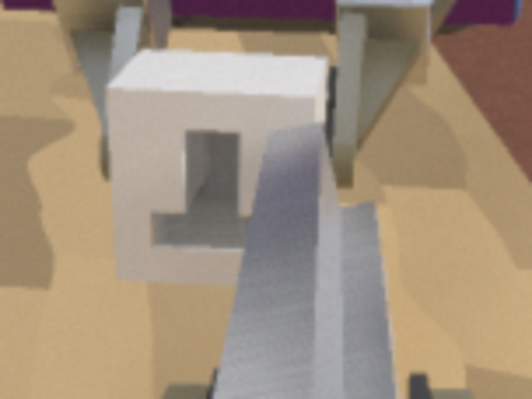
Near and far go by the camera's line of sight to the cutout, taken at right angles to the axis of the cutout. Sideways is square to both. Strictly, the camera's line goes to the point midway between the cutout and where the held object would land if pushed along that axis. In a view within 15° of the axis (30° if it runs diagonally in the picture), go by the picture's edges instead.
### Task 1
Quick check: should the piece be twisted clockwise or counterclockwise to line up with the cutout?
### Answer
clockwise

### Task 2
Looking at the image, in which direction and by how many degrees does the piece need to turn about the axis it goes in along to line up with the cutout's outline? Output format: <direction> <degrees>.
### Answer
clockwise 13

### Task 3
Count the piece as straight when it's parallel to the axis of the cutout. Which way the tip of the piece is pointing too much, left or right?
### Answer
It points too much to the left.

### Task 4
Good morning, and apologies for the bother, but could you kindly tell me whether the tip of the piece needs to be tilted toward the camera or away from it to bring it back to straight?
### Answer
Toward

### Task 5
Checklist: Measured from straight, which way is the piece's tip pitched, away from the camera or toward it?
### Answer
The tip is pitched 4° away from the camera.

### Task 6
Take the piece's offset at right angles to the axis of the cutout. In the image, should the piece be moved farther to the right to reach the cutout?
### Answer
No

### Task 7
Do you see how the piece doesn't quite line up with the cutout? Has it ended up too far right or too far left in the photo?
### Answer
It's ended up too far right.

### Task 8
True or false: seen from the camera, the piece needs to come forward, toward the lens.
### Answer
False

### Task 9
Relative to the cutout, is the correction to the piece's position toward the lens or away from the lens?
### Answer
Away from the lens
